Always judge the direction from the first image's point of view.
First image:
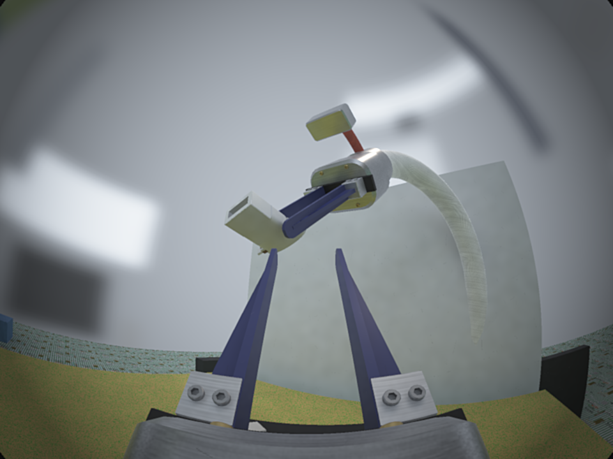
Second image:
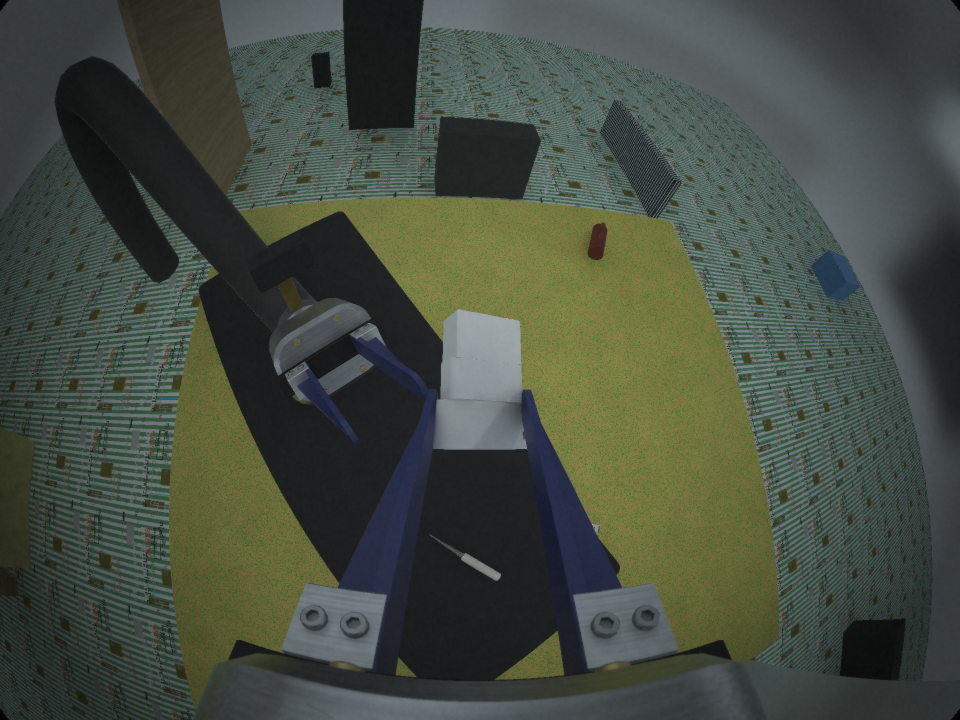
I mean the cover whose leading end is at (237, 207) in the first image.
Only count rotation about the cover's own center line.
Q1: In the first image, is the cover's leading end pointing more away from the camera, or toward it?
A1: toward

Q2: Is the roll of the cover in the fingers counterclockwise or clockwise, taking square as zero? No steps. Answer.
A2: counterclockwise
